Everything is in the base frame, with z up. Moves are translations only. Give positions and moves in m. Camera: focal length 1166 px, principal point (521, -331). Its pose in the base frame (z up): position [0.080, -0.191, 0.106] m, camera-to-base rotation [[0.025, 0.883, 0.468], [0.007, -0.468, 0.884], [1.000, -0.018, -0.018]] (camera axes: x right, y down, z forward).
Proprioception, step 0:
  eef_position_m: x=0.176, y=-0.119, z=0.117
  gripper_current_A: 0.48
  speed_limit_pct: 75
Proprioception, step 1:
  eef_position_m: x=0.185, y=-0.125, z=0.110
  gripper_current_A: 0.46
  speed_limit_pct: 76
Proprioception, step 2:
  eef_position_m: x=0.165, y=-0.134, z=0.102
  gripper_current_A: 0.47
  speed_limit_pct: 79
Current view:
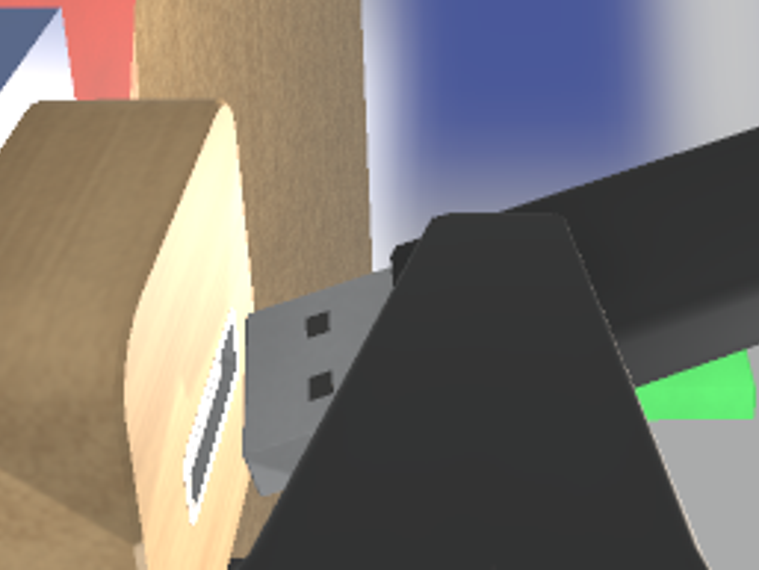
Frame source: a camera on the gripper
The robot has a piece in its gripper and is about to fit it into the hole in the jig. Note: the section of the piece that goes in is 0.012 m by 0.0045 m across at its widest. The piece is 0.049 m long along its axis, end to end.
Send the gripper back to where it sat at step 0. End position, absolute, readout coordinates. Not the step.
x=0.176, y=-0.119, z=0.117
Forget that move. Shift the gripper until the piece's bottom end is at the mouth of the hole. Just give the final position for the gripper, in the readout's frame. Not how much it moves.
x=0.168, y=-0.133, z=0.098
